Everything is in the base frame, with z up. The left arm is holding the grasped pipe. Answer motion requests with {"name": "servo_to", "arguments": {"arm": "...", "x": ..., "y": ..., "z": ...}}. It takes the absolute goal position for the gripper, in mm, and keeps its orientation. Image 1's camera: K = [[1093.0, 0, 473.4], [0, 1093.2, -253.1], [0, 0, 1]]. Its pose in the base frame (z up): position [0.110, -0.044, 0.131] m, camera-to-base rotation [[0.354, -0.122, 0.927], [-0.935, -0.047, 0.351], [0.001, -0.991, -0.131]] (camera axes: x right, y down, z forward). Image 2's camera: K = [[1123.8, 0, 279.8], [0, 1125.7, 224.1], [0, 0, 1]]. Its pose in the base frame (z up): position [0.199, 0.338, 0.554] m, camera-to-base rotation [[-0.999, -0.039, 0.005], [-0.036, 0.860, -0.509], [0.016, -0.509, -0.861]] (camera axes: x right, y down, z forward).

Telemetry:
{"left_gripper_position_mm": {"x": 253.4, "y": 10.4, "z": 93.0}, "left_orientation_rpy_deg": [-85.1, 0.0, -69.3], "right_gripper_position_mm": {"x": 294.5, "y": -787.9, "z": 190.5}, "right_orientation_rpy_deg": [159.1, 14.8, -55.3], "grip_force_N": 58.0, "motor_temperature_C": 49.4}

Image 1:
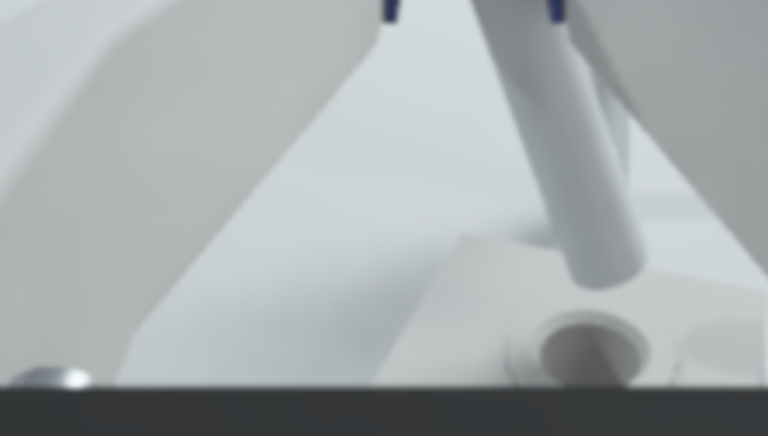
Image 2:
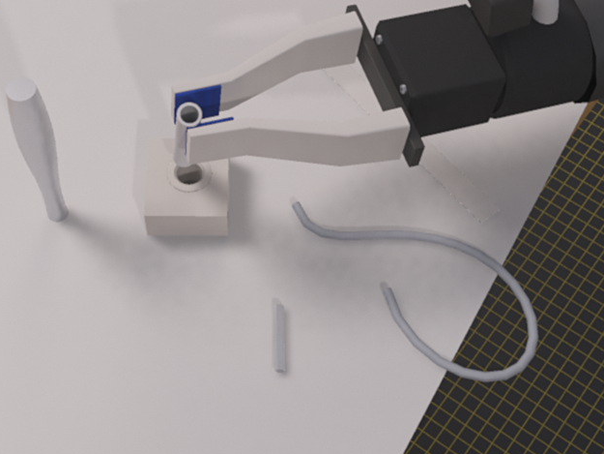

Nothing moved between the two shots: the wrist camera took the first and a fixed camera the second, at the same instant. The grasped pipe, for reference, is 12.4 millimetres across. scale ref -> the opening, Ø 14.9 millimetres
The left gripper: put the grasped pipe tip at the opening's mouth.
{"name": "servo_to", "arguments": {"arm": "left", "x": 250.9, "y": 12.5, "z": 80.3}}
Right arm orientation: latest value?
[159.1, 14.8, -55.3]
